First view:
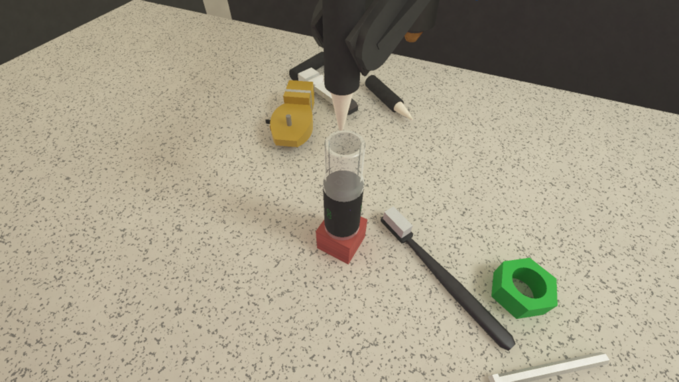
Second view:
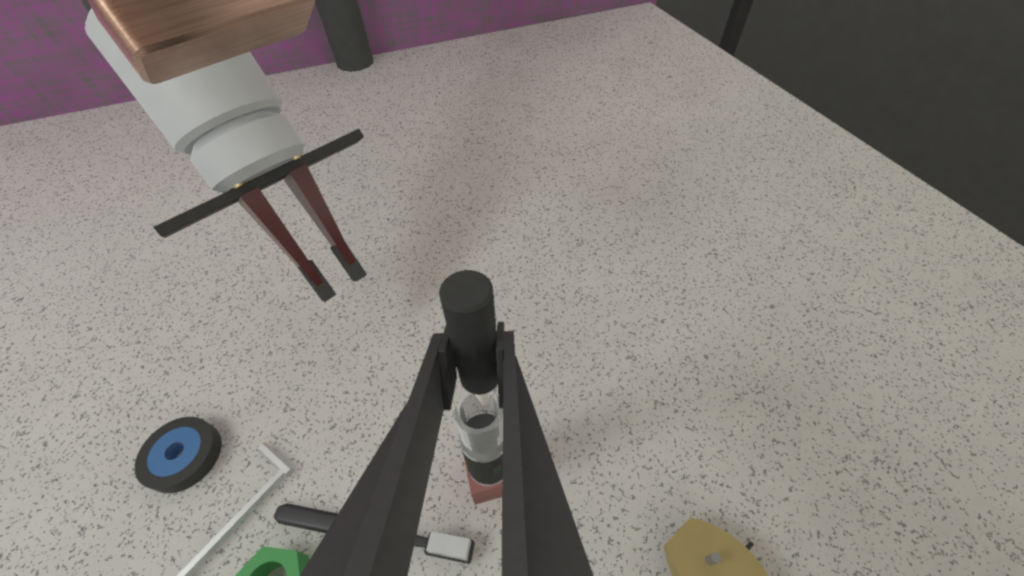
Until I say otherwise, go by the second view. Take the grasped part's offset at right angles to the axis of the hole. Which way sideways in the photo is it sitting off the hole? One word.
right

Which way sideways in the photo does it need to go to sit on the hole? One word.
left

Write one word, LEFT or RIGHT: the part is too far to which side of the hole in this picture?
RIGHT

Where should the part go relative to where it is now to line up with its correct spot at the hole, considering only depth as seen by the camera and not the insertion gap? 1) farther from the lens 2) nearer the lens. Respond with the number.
1

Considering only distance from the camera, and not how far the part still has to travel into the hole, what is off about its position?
It is too close to the camera

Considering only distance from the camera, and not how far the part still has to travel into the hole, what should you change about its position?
Move it farther from the camera
